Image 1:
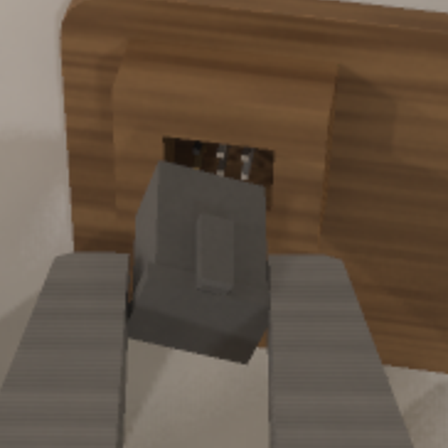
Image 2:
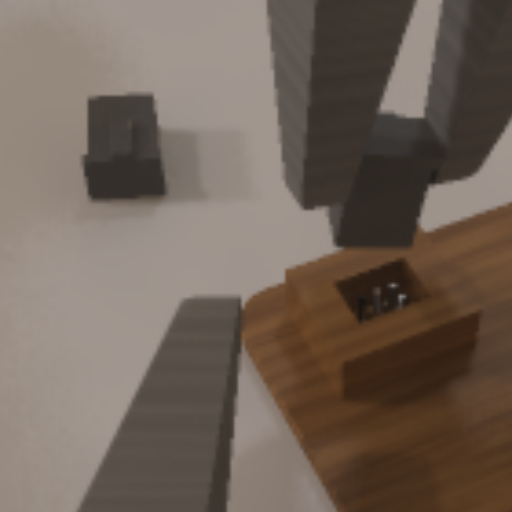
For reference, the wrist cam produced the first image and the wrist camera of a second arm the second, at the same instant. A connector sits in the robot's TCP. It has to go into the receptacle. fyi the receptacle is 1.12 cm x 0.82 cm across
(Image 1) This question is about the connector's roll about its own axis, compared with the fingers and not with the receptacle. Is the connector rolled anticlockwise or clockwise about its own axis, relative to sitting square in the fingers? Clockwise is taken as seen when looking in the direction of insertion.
clockwise
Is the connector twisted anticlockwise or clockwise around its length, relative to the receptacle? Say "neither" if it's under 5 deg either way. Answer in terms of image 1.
clockwise
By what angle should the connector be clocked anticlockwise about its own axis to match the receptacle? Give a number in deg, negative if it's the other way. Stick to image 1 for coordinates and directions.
17.8
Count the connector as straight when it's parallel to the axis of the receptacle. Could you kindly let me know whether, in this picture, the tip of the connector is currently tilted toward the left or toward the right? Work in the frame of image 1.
The tip is tilted toward the left.
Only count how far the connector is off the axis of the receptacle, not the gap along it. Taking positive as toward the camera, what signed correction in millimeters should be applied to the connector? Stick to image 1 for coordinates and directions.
-3.8 mm
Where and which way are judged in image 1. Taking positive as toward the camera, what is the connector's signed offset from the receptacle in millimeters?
+3.8 mm
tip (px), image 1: [199, 199]
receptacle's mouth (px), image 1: [217, 174]
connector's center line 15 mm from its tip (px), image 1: [198, 313]
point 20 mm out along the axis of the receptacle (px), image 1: [181, 316]
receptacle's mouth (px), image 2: [382, 289]
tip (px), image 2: [368, 230]
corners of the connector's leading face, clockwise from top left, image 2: [326, 210], [400, 213], [410, 250], [334, 249]
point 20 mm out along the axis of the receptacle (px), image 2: [387, 183]
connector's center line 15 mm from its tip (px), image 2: [389, 142]
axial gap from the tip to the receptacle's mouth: 8.1 mm
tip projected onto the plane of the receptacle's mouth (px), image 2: [366, 271]
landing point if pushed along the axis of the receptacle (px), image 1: [214, 144]
